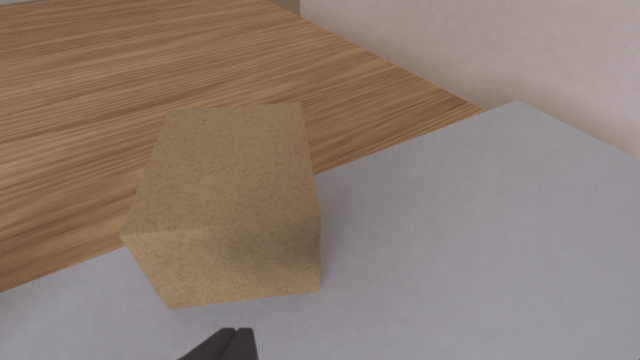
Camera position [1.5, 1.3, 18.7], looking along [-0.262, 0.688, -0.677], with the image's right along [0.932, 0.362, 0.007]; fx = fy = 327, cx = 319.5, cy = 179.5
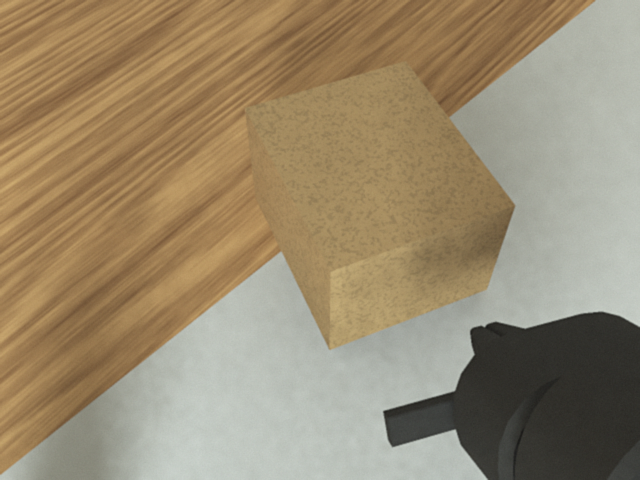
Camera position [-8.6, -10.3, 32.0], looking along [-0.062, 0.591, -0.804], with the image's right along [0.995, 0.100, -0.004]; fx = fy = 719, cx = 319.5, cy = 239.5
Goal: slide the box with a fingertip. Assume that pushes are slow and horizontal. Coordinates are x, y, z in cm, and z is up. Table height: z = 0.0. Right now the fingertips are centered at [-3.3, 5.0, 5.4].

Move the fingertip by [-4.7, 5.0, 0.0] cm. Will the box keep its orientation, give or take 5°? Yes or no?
No

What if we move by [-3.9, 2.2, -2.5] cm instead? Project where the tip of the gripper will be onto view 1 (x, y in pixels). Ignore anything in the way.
[201, 288]

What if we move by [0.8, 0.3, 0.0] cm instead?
[257, 338]

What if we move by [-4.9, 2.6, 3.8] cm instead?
[151, 193]
